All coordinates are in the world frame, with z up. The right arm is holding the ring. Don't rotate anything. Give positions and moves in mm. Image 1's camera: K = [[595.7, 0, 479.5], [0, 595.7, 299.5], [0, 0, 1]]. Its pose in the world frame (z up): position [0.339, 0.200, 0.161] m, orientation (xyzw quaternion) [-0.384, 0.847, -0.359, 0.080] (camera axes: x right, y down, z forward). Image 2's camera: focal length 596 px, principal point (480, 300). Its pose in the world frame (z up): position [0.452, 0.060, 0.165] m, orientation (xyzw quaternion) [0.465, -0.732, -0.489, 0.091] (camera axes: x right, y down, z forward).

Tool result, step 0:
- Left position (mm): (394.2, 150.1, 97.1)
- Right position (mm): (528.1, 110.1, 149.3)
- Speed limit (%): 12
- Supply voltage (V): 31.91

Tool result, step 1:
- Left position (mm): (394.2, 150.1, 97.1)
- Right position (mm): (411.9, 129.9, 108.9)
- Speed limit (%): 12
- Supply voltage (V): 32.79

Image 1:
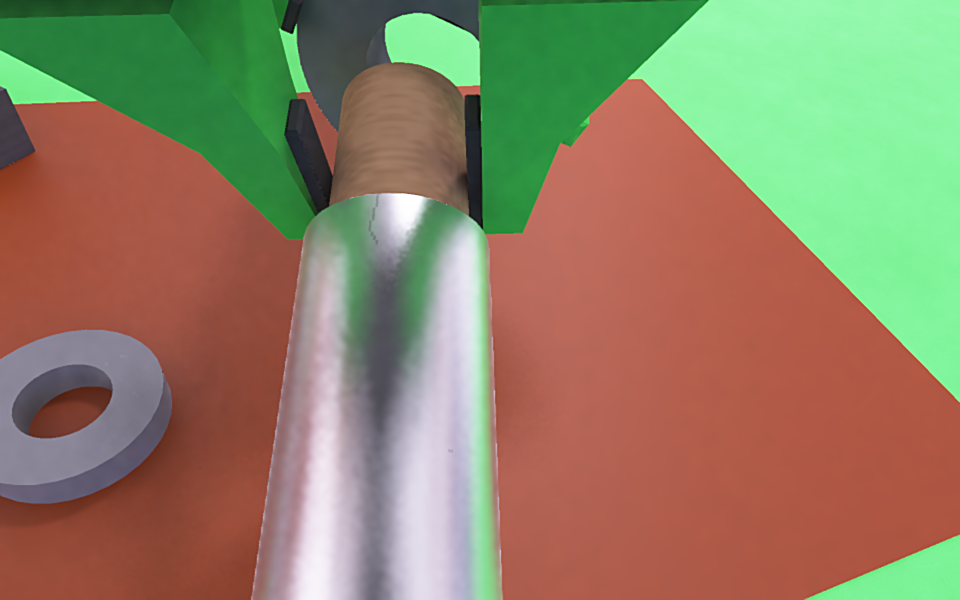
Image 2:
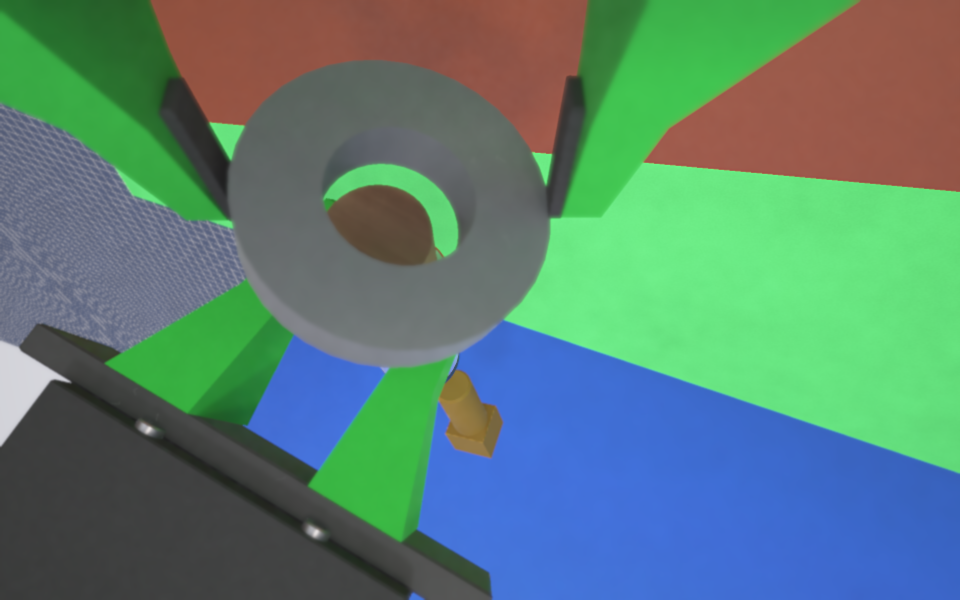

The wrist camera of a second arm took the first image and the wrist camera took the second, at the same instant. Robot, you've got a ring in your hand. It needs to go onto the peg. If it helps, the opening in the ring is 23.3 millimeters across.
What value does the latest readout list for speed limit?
12%
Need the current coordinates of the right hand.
(411.9, 129.9, 108.9)
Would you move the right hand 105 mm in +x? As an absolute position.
(516.9, 129.9, 108.9)
